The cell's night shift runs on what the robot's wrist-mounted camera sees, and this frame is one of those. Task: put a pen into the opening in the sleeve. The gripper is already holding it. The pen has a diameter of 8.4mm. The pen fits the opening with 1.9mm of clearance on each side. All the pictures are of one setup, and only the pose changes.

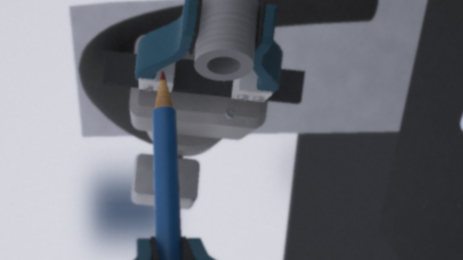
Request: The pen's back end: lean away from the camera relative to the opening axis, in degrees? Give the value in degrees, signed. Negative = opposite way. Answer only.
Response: -8

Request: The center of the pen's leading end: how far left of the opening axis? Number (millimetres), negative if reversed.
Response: +22

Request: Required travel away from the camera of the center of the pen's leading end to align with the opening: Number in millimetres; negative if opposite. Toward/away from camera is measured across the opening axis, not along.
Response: +4
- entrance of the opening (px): [223, 65]
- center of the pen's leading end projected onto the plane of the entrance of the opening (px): [164, 56]

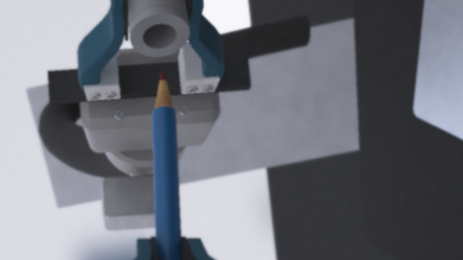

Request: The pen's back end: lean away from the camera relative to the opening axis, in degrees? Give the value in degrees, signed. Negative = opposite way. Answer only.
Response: 0

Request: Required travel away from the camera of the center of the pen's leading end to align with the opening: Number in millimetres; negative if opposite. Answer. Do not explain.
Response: -5
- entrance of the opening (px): [159, 36]
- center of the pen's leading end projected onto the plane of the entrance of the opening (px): [159, 45]

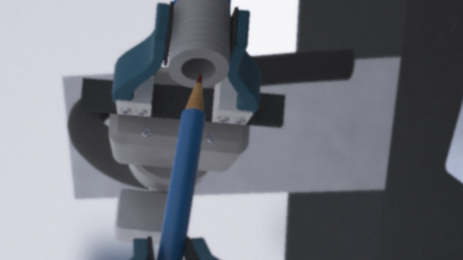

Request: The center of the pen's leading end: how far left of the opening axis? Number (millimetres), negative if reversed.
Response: -1

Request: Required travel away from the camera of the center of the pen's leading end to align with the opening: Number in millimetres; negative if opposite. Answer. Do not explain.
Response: -3
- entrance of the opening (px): [198, 69]
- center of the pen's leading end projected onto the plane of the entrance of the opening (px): [200, 74]

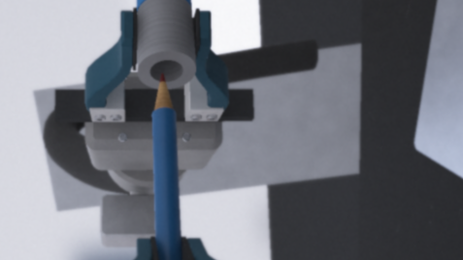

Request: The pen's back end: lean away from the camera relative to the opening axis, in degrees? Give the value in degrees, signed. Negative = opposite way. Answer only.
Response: 0

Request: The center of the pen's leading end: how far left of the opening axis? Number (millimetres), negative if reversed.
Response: +2

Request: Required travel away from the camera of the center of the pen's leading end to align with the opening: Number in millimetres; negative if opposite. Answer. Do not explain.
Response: +1
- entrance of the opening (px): [166, 71]
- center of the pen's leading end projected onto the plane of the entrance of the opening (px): [162, 69]

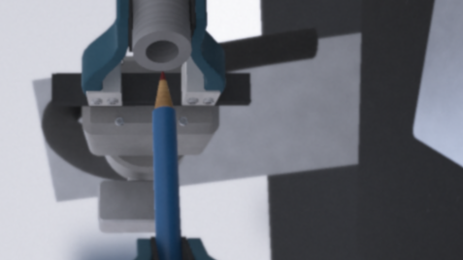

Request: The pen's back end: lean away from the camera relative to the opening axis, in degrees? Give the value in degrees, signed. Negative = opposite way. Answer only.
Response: 0

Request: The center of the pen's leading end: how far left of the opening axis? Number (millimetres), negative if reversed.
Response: 0

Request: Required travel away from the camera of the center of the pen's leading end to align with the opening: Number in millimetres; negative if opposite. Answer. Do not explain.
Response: 0
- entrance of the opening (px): [162, 52]
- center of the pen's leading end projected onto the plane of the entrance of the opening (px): [162, 52]

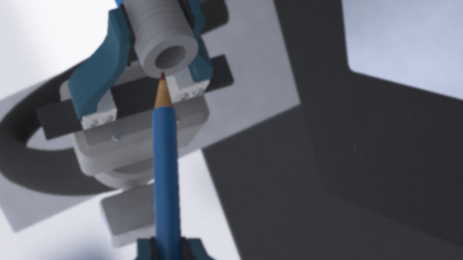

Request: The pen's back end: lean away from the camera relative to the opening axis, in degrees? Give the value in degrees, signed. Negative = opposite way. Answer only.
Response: -6

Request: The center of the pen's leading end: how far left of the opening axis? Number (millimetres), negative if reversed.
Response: +5

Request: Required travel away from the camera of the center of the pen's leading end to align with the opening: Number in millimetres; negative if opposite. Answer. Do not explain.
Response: +2
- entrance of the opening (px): [170, 57]
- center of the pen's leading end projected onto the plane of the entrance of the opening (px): [157, 60]

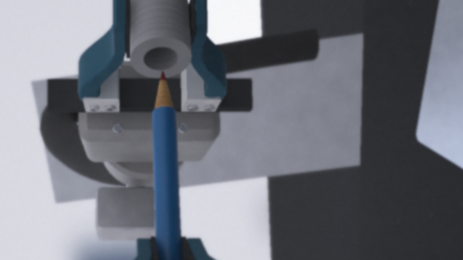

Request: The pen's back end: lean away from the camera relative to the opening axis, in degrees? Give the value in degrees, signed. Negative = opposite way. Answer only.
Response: 0

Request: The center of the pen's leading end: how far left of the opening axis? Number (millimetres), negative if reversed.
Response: -1

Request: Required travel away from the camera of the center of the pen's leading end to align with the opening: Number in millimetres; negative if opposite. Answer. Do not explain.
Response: -5
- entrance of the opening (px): [160, 59]
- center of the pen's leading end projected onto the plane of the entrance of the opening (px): [162, 68]

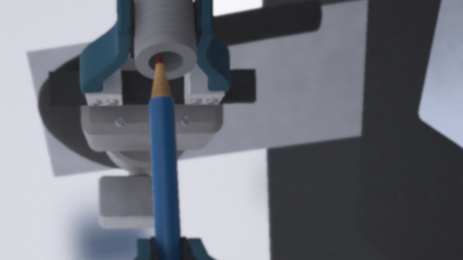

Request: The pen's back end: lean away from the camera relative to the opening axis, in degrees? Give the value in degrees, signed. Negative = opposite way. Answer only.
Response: +7

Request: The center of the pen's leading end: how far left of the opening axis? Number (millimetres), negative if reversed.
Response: +2

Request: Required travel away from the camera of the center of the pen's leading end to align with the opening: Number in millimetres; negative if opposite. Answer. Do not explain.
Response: +7
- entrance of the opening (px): [165, 62]
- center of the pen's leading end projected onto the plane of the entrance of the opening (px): [159, 50]
